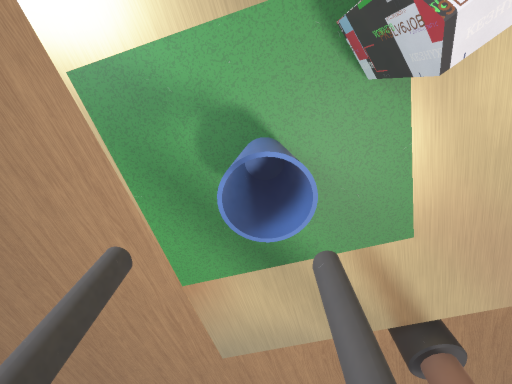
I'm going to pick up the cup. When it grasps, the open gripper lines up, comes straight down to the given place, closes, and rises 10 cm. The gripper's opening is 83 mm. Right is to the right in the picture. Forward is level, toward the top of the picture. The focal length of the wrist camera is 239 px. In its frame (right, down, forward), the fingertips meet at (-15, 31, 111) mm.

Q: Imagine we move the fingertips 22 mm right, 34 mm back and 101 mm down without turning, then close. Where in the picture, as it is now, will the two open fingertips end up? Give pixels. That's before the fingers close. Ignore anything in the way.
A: (218, 214) and (310, 215)

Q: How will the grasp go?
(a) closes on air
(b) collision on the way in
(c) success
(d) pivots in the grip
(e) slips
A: e
